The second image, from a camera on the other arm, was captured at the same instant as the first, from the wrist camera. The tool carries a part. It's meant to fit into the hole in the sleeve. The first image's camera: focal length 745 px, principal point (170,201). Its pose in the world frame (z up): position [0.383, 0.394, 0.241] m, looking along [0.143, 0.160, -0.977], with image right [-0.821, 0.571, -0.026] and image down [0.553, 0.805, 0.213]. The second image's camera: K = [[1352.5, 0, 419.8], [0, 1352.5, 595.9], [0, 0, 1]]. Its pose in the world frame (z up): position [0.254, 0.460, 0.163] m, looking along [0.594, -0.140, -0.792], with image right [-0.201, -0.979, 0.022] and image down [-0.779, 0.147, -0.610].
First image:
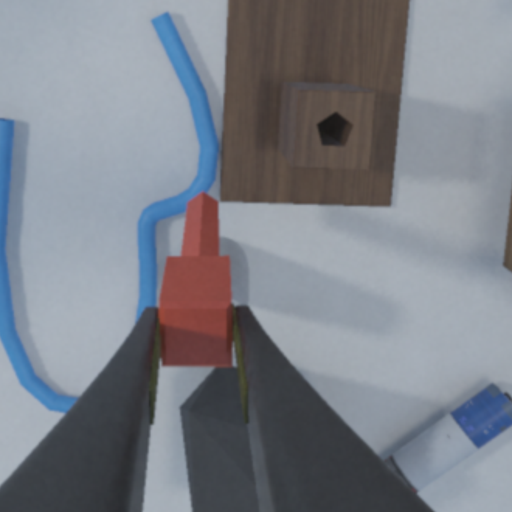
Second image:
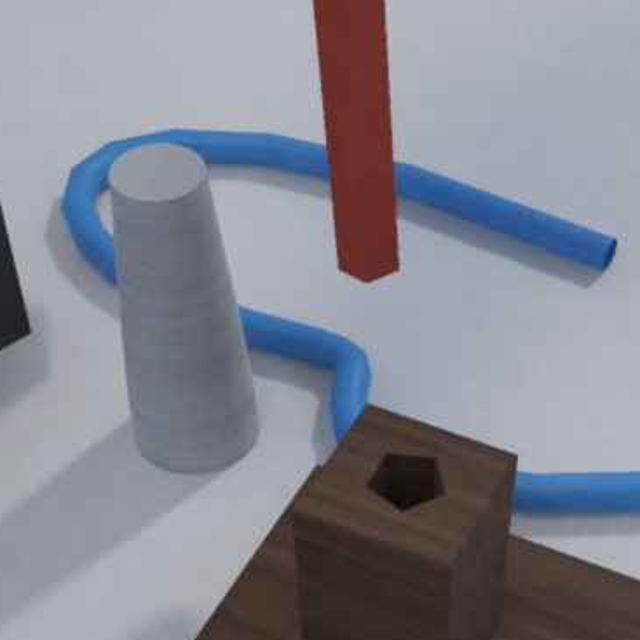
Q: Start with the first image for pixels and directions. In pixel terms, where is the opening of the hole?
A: (334,130)

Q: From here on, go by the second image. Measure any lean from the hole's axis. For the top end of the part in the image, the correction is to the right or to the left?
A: right

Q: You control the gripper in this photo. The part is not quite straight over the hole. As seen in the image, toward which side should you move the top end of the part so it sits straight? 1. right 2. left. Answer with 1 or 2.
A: 1

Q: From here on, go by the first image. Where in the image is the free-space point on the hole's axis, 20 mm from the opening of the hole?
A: (350,140)

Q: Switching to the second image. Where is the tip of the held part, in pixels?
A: (369,264)

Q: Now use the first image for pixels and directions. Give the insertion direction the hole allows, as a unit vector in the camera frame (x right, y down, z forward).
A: [0.03, -0.21, 0.98]

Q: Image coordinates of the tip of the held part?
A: (203,206)

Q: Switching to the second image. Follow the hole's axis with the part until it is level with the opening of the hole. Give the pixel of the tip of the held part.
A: (369,267)

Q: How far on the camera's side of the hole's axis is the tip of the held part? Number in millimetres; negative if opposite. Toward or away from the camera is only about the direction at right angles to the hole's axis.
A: -41

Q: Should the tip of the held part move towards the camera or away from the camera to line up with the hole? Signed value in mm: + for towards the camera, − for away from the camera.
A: 41

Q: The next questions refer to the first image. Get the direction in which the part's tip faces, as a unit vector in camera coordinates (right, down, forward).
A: [0.06, -0.28, 0.96]

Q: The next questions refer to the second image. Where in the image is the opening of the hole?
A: (407,480)

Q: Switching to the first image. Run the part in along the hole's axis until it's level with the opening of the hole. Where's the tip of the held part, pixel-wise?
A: (203,206)

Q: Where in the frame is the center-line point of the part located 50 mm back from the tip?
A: (199,275)

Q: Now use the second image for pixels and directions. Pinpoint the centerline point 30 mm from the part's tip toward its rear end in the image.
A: (354,61)

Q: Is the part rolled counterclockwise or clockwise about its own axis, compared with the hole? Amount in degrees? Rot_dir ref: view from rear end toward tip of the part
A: Counterclockwise, 3°

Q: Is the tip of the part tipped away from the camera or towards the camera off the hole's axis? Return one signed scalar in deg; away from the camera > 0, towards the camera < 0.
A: -3

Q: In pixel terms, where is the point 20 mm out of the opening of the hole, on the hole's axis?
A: (409,358)

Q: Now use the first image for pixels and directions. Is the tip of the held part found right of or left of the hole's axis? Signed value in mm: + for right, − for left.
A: -35

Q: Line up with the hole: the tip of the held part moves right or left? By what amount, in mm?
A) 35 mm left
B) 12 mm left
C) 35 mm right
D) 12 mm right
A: C
